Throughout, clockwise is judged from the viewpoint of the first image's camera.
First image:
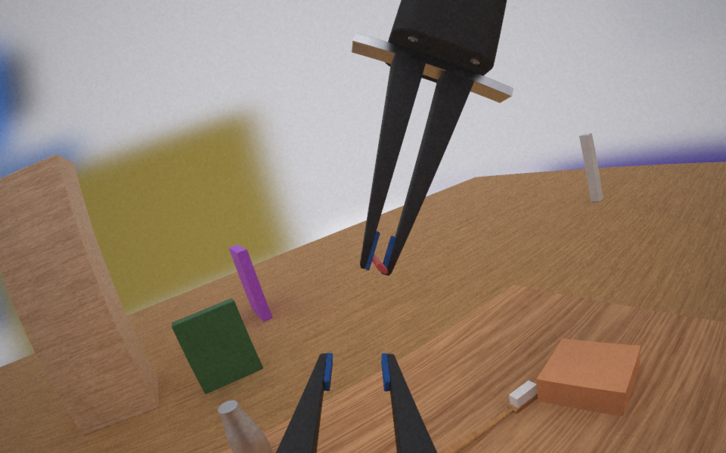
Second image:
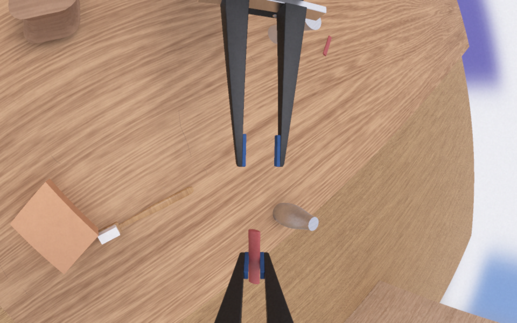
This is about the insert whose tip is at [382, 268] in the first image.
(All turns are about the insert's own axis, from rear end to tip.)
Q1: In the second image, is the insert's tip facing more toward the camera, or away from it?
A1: Toward
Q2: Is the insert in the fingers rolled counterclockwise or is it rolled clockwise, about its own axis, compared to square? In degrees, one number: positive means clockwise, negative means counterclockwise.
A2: 25
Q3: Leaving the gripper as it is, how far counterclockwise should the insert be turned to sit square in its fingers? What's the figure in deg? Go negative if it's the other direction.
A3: 25
